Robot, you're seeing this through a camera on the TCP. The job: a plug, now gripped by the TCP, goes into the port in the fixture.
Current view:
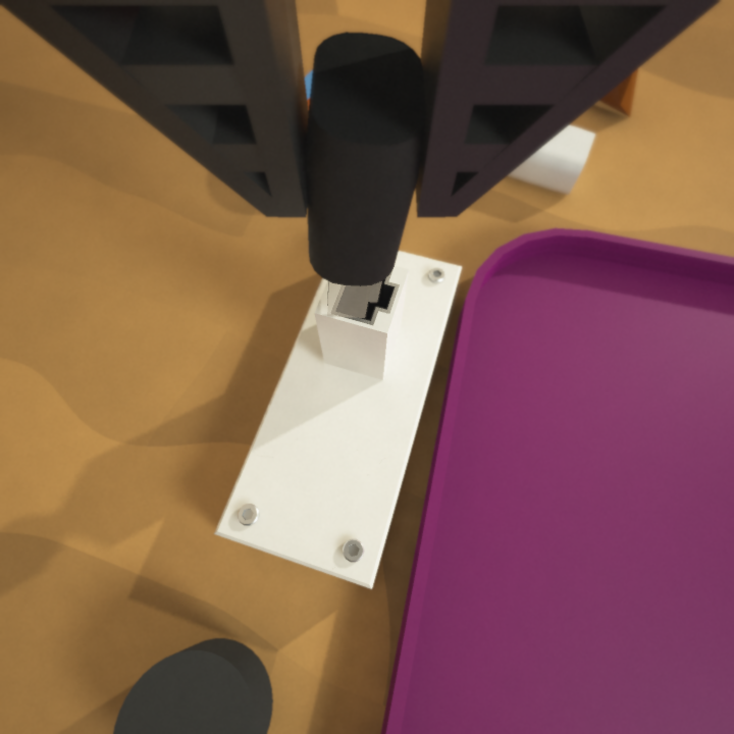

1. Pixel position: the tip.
[346, 289]
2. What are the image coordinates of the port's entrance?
[362, 290]
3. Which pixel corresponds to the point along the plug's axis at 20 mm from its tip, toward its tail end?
[355, 213]
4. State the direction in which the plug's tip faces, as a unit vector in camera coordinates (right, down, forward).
[-0.10, 0.38, 0.92]
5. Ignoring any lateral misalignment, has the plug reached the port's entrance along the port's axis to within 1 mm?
No
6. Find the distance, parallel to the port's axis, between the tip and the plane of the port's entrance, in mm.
5 mm
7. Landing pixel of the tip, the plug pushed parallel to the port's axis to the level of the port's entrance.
[347, 303]
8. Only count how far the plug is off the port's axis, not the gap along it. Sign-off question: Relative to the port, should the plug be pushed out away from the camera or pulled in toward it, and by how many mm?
Out away from the camera, 3 mm
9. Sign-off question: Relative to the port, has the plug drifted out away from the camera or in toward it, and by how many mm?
In toward the camera, 3 mm
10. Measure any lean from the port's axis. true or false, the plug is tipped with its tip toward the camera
false
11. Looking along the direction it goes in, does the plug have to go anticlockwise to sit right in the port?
No
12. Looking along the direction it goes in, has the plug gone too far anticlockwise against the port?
Yes
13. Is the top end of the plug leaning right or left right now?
Right
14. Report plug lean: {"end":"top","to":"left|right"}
{"end":"top","to":"right"}
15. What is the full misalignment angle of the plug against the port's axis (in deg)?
6
